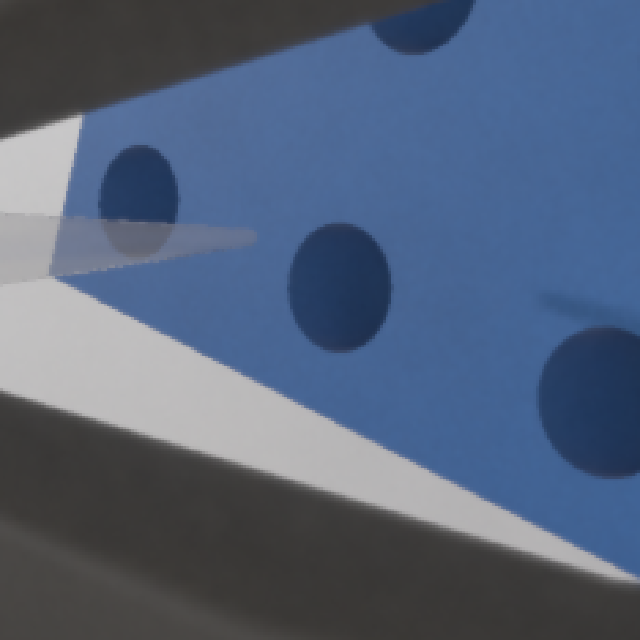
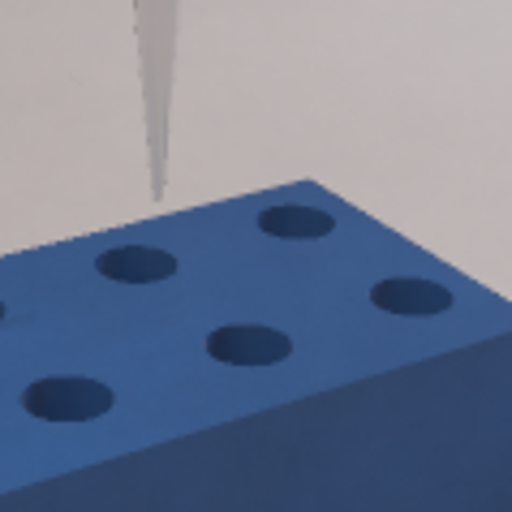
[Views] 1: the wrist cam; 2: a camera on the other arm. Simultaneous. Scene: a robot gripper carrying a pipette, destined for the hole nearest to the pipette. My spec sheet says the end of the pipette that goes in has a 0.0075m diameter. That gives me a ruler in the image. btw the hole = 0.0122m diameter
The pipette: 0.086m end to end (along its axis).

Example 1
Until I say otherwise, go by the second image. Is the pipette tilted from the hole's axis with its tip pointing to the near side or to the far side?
near side
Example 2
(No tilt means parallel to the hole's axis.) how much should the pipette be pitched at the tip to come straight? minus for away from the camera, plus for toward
-2°
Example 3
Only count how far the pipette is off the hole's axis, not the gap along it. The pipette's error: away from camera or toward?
Toward the camera.
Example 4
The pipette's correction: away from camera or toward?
Away from the camera.
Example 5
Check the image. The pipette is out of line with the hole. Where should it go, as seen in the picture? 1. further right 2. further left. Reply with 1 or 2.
2
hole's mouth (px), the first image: (338, 287)
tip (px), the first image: (251, 237)
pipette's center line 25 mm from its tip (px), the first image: (24, 247)
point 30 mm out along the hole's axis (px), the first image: (84, 291)
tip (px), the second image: (157, 199)
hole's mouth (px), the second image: (136, 264)
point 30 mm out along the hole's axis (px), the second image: (137, 66)
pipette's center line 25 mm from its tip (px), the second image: (156, 25)
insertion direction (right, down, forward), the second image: [-0.05, 0.84, 0.55]
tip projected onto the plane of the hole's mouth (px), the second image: (157, 276)
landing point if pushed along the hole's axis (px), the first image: (347, 237)
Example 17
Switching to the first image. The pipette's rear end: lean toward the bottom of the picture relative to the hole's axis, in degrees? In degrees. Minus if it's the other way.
2
